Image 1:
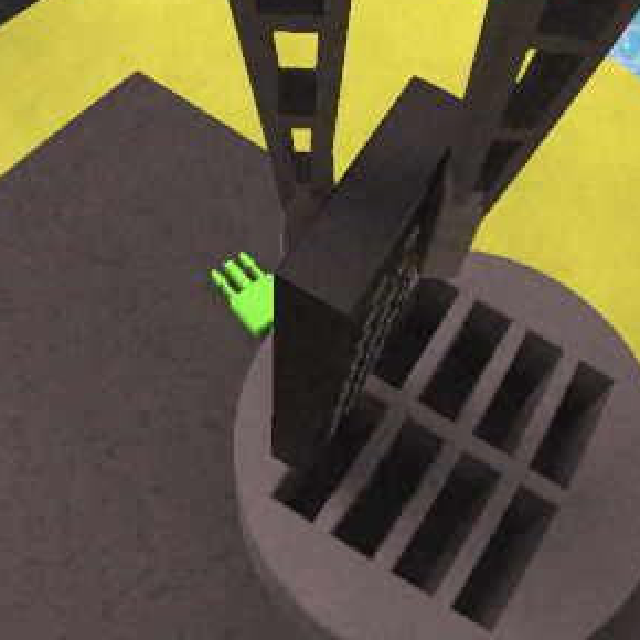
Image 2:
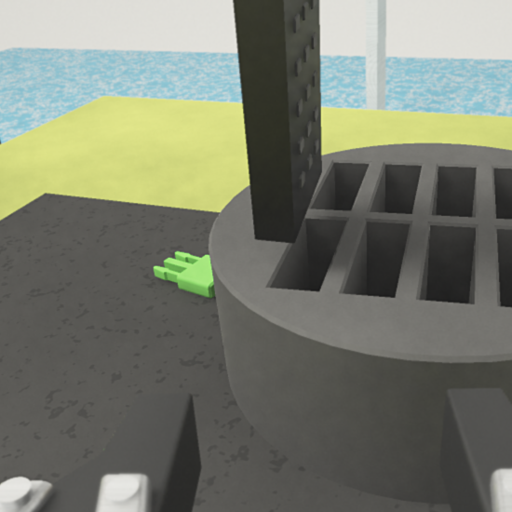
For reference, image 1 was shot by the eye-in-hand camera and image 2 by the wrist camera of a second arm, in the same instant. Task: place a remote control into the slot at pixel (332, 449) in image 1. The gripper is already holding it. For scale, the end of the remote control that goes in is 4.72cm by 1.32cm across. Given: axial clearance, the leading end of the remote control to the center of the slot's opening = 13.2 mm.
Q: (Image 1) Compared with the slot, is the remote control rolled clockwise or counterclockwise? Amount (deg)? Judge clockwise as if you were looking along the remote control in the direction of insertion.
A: 1° counterclockwise
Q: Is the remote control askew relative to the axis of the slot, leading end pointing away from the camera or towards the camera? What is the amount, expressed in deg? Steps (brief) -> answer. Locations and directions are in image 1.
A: If it were straight, the remote control would be seen about 22° from end-on
It's seen about 16° from end-on
Its rear end leans 22 - 16 = 6° towards the camera, so its leading end points away from the camera
So: 6° away
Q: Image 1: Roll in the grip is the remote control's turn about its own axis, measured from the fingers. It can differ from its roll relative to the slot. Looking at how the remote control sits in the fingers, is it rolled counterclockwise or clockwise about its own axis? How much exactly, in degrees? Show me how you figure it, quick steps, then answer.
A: Across its leading end, its midline runs from (311, 398) to (341, 416)
Square in the fingers, that would run from (309, 407) to (343, 408)
So it's rolled about 31° clockwise
So: 31° clockwise
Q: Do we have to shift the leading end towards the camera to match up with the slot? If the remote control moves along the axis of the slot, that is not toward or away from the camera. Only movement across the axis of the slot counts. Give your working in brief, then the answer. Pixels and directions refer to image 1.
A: Image 1: leading end at (326, 407), slot at (332, 449)
Image 2: leading end at (291, 204), slot at (311, 249)
Let g be the gap along the axis, d the offset away from image 1's camera, and s the offset to the right in image 1
s ≈ -5.5 mm
In image 1 it looks 12.9 mm out along the axis: 0.33 g + 0.94 d + 0.03 s = 12.9
In image 2 it looks 15.8 mm out along the axis: 0.87 g + 0.49 d + 0.04 s = 15.8
Solving: g = 13.2 mm, d = 9.3 mm
So: Yes
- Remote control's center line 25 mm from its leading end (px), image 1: (332, 385)
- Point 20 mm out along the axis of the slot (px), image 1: (338, 429)
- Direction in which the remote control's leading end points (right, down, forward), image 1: [0.01, 0.38, 0.92]
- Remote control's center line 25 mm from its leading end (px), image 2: (287, 138)
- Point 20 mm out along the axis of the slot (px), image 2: (308, 196)
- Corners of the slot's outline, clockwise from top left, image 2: (305, 216), (347, 218), (319, 290), (268, 286)
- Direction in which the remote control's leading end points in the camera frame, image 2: [0.02, 0.80, 0.60]
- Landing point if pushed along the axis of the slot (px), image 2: (293, 238)
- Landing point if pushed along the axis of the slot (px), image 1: (323, 421)
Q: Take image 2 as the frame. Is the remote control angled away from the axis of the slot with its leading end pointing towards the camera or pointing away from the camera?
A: Away
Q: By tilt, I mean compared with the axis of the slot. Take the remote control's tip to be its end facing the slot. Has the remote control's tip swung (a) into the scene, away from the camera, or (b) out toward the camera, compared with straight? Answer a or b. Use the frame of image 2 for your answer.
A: a
